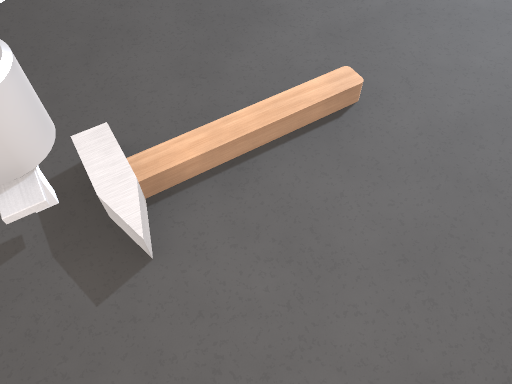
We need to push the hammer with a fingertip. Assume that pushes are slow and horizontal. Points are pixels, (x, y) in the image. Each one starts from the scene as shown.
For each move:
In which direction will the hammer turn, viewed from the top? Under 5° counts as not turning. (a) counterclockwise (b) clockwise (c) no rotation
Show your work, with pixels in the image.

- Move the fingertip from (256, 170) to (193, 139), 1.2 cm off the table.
Center of mass: (131, 173)
Looking along the push, its line passes 5.4 cm right of the center of mass.
Pushing on the right turns it counterclockwise.
Answer: a

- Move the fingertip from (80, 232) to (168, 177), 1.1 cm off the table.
Center of mass: (131, 173)
Looking along the push, its line passes 2.0 cm right of the center of mass.
Pushing on the right turns it counterclockwise.
Answer: a

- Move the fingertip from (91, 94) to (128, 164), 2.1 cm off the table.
Center of mass: (131, 173)
Looking along the push, its line passes 0.1 cm left of the center of mass.
That leaves almost no lever to turn it.
Answer: c

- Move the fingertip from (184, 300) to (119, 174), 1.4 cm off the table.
Center of mass: (131, 173)
Looking along the push, its line passes 0.8 cm left of the center of mass.
Pushing on the left turns it clockwise.
Answer: b

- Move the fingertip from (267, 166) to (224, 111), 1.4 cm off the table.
Center of mass: (131, 173)
Looking along the push, its line passes 9.2 cm right of the center of mass.
Pushing on the right turns it counterclockwise.
Answer: a

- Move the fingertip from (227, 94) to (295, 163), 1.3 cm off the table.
Center of mass: (131, 173)
Looking along the push, its line passes 10.8 cm left of the center of mass.
Pushing on the left turns it clockwise.
Answer: b
